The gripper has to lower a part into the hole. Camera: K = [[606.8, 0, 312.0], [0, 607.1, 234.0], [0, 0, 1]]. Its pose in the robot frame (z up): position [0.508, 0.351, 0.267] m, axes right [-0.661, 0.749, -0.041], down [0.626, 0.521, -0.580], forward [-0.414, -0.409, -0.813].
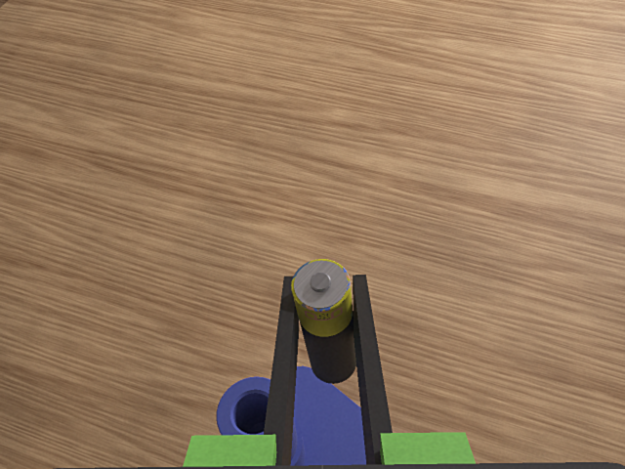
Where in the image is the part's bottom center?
(333, 361)
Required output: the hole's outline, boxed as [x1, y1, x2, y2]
[232, 392, 274, 433]
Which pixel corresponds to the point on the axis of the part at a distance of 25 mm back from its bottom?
(327, 327)
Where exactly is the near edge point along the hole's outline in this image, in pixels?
(256, 433)
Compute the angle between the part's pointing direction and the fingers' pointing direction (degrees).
55
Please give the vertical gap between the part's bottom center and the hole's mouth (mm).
33.4
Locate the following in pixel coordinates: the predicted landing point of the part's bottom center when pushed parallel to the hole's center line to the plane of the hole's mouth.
(334, 400)
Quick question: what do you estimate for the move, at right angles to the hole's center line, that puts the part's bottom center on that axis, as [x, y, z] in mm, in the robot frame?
[21.7, -18.8, 0.0]
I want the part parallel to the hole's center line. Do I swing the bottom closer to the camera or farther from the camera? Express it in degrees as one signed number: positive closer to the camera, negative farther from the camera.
2
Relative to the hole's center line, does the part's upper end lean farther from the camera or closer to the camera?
closer
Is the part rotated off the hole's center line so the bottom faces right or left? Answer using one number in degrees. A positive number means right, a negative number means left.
3
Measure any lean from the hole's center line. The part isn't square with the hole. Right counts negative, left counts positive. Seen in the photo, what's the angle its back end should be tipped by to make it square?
-3°
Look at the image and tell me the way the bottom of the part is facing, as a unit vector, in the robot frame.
[-0.06, 0.01, -1.00]
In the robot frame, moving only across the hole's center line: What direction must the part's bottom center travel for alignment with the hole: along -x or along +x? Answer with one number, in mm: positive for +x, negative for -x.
21.7
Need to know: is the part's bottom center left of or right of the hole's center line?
right
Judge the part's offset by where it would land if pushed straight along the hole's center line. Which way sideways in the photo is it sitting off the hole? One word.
right
